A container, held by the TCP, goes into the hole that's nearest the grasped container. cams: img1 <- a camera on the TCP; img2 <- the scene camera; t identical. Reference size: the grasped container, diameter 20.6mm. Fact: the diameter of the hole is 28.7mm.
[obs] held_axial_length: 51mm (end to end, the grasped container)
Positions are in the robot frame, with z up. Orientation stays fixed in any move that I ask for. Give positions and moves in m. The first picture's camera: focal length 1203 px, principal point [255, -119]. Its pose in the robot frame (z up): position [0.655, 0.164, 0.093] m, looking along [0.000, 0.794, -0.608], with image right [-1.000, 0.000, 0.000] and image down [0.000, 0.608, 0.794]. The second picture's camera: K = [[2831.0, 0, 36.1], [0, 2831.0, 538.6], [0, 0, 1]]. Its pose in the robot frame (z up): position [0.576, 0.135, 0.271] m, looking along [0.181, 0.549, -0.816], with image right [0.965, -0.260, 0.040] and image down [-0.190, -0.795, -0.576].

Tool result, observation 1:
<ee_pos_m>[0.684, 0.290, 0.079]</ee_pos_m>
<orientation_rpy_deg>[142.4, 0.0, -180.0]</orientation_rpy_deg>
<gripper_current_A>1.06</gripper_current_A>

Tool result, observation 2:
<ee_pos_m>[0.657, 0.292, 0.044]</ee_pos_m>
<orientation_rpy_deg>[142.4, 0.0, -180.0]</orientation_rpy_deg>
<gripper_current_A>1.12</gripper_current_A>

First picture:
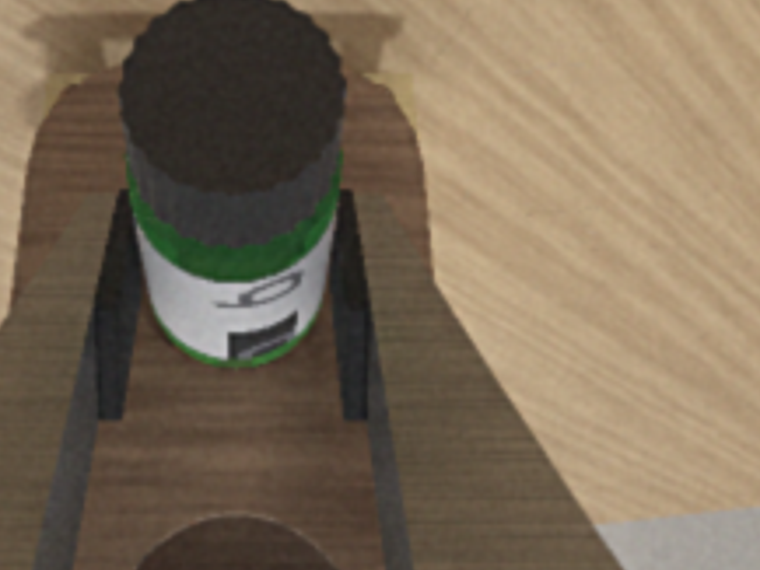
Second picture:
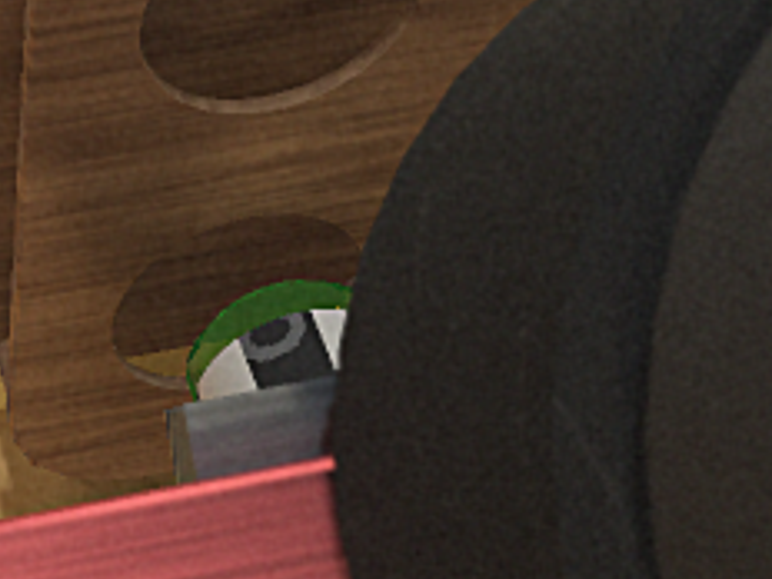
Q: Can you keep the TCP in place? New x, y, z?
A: [0.657, 0.292, 0.044]
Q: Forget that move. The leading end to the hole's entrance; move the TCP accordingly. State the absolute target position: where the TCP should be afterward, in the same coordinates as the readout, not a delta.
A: [0.657, 0.302, 0.037]
